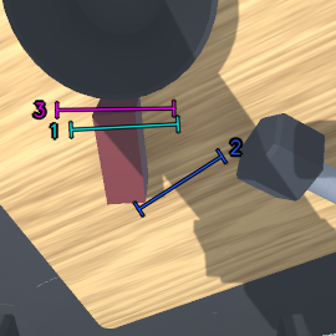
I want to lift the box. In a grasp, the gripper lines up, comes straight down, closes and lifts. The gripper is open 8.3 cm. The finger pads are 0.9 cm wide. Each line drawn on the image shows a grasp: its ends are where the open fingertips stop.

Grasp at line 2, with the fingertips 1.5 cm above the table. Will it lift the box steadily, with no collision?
No.
